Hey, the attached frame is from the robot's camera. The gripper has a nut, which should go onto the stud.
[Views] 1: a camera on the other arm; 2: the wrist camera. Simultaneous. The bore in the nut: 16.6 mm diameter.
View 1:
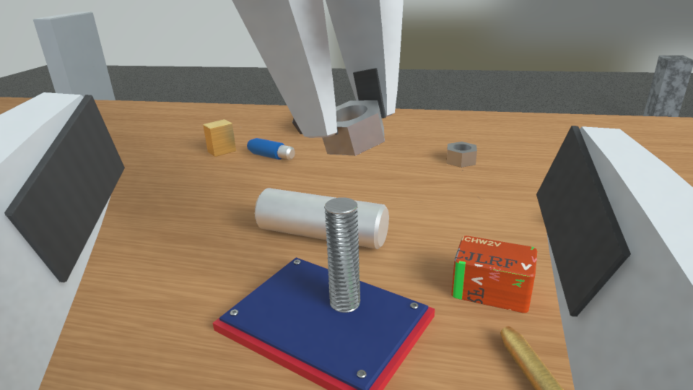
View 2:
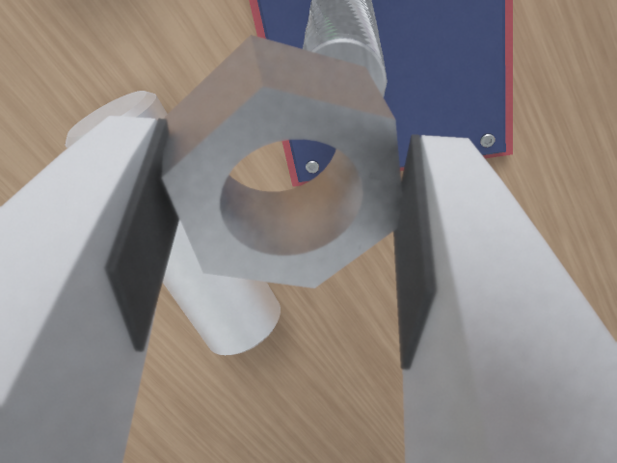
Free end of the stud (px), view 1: (341, 204)
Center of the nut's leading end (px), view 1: (356, 141)
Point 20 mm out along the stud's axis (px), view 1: (339, 164)
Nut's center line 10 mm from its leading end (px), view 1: (350, 120)
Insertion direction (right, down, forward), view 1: [0.03, 0.89, 0.45]
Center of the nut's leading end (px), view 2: (277, 140)
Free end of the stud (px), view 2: (342, 83)
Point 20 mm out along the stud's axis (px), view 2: (342, 130)
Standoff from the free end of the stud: 29.3 mm
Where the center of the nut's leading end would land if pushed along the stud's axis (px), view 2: (292, 68)
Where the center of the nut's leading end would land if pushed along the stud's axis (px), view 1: (357, 199)
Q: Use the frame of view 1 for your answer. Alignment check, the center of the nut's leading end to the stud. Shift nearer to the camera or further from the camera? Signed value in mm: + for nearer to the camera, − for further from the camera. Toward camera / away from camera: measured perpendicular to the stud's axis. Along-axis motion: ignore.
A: 4.5
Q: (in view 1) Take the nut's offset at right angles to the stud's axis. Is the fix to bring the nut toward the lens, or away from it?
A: Toward the lens, 4.5 mm.
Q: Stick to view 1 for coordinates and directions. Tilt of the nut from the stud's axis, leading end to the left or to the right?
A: Right
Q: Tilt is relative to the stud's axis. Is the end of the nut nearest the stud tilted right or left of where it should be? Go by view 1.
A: right
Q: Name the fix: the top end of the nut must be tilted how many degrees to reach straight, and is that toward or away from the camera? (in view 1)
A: 4 degrees away from the camera
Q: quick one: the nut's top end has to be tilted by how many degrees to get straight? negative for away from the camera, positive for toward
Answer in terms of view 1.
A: -4°
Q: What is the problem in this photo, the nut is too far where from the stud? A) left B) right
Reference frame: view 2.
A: A
